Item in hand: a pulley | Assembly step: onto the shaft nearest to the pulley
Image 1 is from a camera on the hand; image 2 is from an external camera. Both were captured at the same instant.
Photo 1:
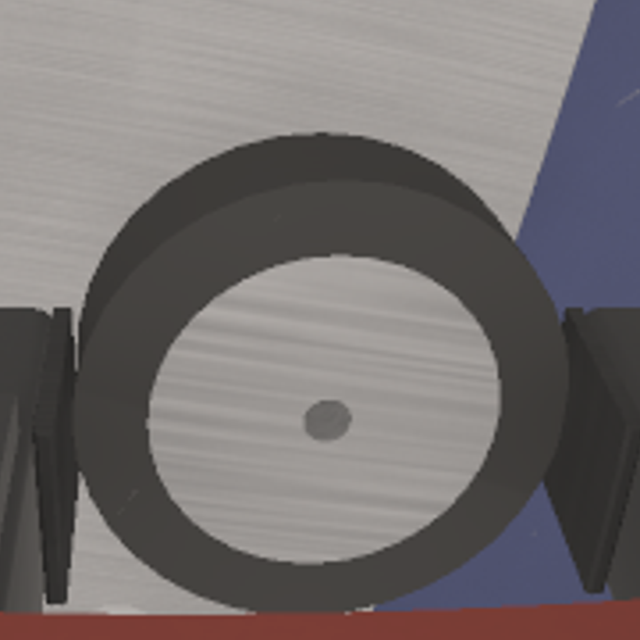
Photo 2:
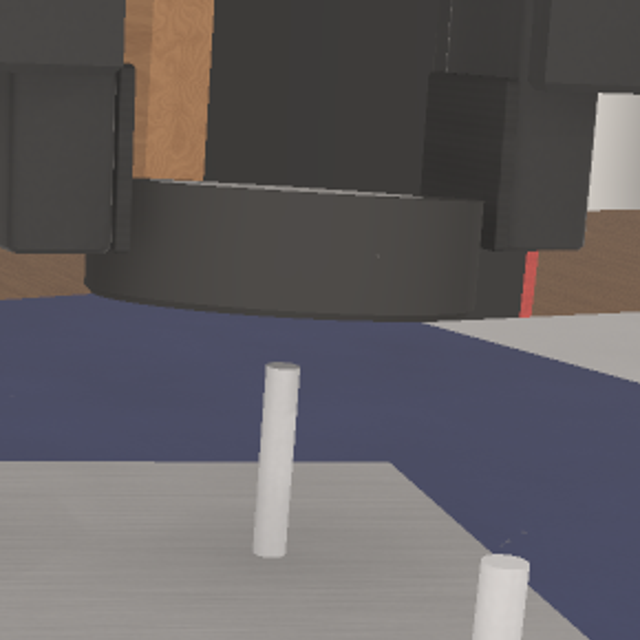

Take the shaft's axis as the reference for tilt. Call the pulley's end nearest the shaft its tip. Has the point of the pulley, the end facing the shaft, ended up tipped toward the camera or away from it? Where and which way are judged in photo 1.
Away from it
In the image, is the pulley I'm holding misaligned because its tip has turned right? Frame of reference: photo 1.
No
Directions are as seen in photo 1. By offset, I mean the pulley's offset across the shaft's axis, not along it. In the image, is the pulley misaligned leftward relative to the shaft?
Yes
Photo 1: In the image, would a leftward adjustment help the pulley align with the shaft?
No
